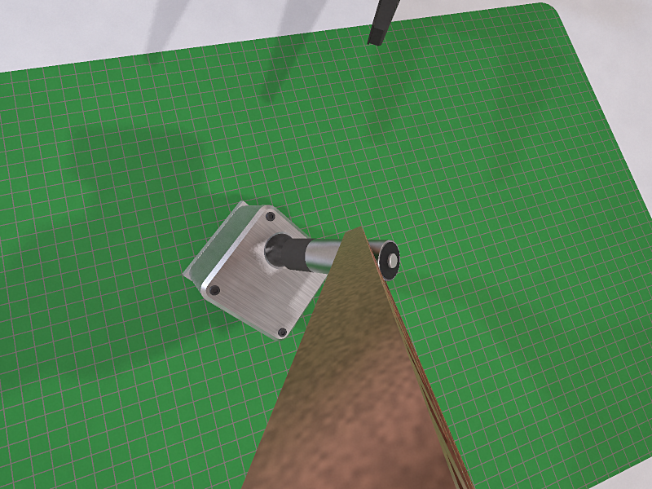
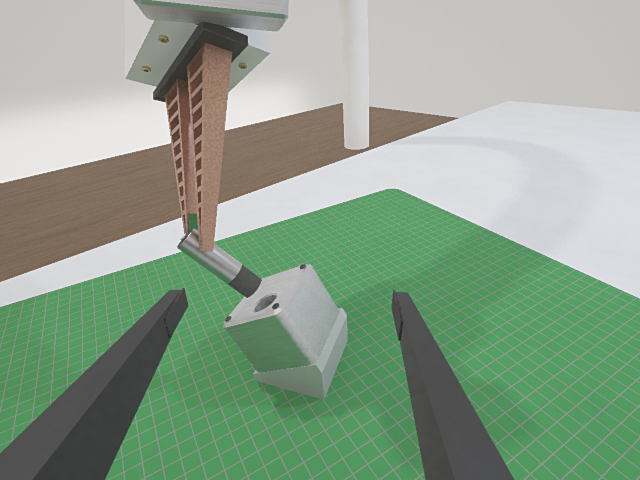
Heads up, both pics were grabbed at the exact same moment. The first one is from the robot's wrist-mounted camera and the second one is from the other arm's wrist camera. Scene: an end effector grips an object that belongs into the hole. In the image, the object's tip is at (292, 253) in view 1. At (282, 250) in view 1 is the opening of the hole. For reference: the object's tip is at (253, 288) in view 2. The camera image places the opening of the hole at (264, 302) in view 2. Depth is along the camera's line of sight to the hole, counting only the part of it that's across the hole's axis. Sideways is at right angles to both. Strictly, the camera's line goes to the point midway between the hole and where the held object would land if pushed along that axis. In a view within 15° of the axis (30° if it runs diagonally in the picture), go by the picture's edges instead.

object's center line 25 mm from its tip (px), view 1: (334, 256)
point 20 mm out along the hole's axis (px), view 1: (300, 256)
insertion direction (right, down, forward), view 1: [-0.51, -0.10, 0.85]
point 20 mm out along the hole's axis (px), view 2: (246, 276)
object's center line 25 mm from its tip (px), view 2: (220, 263)
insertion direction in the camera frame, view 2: [0.49, 0.82, 0.29]
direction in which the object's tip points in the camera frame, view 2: [0.70, 0.61, 0.36]
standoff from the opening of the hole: 11.1 mm
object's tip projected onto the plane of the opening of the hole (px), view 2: (263, 302)
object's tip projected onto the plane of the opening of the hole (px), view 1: (283, 251)
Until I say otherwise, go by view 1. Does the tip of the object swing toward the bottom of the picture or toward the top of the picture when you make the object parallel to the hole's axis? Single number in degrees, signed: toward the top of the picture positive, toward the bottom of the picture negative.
9
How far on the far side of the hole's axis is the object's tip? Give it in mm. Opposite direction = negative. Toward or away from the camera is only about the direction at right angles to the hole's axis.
0.5
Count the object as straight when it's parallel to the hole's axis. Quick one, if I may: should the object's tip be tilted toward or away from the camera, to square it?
Away
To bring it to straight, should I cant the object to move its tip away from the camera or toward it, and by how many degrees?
Tip away from the camera, 15°
